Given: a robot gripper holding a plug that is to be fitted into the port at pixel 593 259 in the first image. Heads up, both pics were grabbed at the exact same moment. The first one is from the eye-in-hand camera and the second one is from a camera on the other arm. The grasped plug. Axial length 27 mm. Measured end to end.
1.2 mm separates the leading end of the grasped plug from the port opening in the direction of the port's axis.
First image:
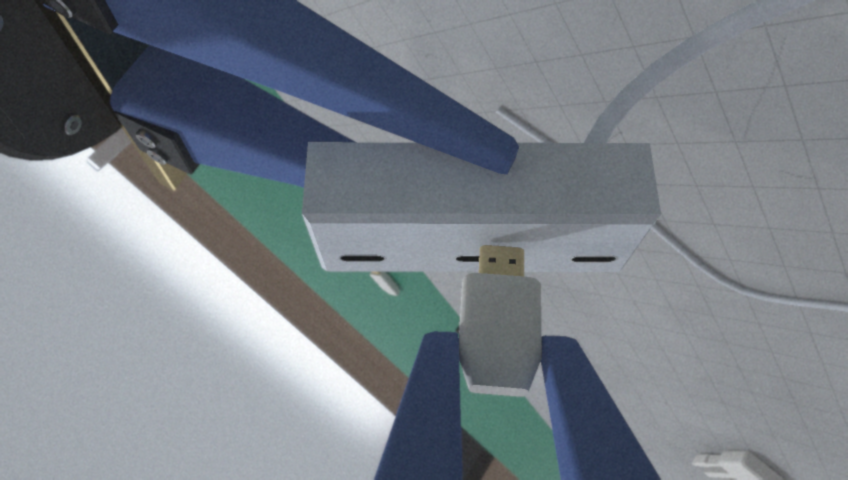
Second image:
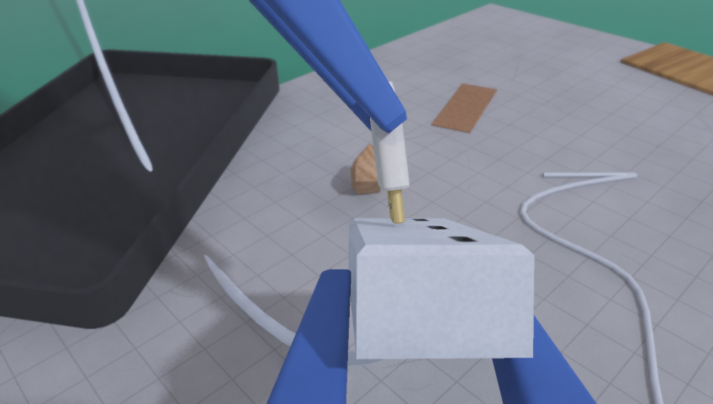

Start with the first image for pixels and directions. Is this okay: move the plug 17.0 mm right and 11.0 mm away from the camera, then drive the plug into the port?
Not yet. Swing the plug's back end 3 degrees right and 8 degrees away from the camera, pivoting on its leading end. Then make that move, and push it straight in.

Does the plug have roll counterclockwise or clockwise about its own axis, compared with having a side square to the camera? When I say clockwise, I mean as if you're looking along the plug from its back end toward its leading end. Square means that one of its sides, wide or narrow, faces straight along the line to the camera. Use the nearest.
clockwise
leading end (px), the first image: (502, 248)
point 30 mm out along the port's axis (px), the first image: (610, 413)
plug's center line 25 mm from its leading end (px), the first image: (499, 376)
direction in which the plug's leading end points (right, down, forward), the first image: [0.08, -0.84, 0.53]
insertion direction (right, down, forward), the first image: [0.00, -0.91, 0.42]
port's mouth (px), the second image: (420, 220)
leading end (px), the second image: (397, 220)
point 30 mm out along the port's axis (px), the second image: (421, 93)
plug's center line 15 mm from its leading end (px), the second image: (388, 147)
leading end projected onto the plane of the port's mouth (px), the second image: (397, 226)
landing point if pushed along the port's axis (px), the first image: (501, 243)

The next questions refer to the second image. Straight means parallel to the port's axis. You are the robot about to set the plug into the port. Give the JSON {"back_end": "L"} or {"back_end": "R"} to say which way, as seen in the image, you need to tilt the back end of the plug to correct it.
{"back_end": "R"}

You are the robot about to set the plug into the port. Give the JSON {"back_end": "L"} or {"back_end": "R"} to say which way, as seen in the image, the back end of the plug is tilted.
{"back_end": "L"}

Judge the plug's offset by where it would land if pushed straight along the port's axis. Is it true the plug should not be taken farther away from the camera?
No
